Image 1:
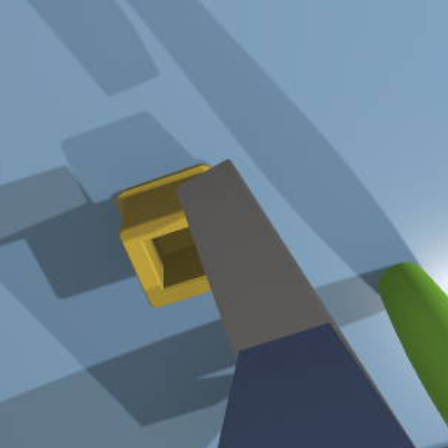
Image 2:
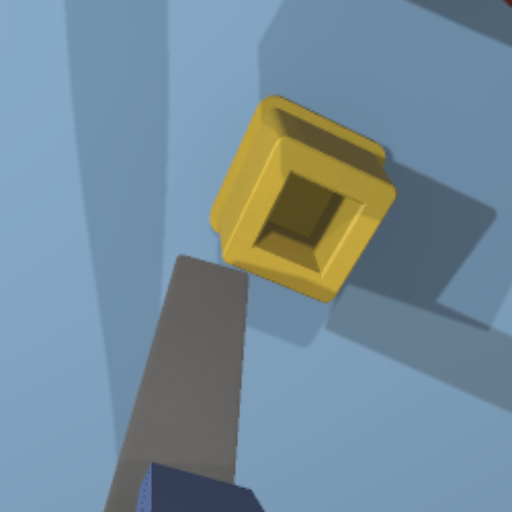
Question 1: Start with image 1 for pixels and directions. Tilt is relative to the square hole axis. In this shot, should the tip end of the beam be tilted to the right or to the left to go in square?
It should be tilted to the right.
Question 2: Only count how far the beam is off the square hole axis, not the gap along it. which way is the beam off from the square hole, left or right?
right
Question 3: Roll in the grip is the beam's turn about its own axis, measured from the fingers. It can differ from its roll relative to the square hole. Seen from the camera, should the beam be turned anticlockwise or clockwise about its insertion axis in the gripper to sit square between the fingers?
Clockwise
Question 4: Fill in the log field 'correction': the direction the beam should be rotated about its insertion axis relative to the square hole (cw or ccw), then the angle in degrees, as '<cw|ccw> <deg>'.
cw 9
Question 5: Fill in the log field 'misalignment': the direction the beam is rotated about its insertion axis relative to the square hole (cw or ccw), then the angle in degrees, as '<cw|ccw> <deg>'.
ccw 9
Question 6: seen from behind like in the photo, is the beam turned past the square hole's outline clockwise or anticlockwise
anticlockwise
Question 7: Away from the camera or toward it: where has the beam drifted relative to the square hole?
Toward it
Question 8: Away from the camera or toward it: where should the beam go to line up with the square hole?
Away from it
